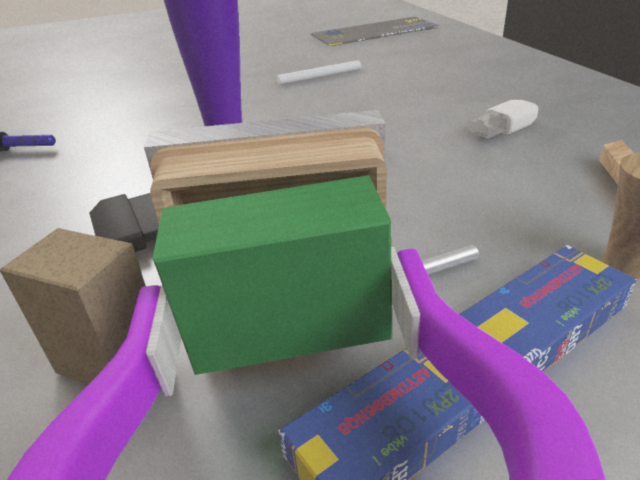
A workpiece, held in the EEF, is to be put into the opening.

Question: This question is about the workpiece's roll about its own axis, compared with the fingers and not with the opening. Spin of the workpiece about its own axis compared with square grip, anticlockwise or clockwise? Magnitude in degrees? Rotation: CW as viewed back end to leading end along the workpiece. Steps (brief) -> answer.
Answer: Across its leading end, its midline runs from (184, 265) to (368, 234)
Square in the fingers, that would run from (184, 265) to (368, 234)
So it's rolled about 0°
Answer: 0°
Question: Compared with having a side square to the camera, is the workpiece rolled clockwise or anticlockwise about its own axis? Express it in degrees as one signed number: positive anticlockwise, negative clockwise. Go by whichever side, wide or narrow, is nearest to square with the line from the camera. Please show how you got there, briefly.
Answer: Across its leading end, its midline runs from (184, 265) to (368, 234)
Square to the camera, that would run from (183, 263) to (368, 237)
So it's rolled about 2° anticlockwise
Answer: 2
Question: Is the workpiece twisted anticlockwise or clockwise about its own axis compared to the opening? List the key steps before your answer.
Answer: Across its leading end, its midline runs from (184, 265) to (368, 234)
Matched to the opening, that would run from (183, 262) to (368, 237)
So it's rolled about 2° anticlockwise
Answer: anticlockwise
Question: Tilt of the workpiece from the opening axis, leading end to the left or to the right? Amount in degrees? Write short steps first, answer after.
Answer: Leading end at (277, 250)
20 mm back along its center line: (284, 297)
If it were straight, that would be at (281, 298)
The difference has a component of 3.5 px to the right
At about 4.11 px/mm, that's 3.5 / 4.11 = 0.9 mm
Its back end leans asin(0.9 / 20) = 3° that way, so its leading end points to the left
Answer: left, 3°
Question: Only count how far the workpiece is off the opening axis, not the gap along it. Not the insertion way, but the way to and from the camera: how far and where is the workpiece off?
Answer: 3.5 mm too close to the camera
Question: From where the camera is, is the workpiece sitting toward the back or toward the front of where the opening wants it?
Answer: front
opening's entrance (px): (278, 244)
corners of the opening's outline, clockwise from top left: (169, 195), (369, 174), (369, 285), (198, 305)
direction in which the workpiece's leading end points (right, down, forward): [-0.15, -0.57, 0.81]
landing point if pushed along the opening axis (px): (276, 234)
